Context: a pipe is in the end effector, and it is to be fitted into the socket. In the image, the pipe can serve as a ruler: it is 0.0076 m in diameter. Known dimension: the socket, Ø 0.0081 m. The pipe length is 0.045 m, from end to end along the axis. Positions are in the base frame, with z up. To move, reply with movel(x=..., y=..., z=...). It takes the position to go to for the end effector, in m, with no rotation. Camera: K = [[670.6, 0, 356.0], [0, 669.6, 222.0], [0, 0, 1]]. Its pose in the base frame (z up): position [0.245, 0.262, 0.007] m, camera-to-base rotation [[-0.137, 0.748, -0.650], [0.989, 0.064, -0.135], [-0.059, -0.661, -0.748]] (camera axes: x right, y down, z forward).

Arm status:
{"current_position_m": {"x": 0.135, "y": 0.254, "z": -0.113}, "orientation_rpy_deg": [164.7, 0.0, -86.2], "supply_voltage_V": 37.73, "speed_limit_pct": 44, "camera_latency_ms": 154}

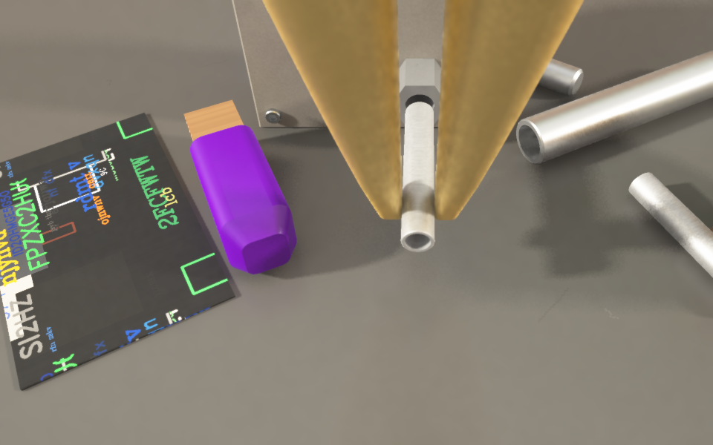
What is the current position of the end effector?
{"x": 0.135, "y": 0.254, "z": -0.113}

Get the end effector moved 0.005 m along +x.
movel(x=0.140, y=0.254, z=-0.113)
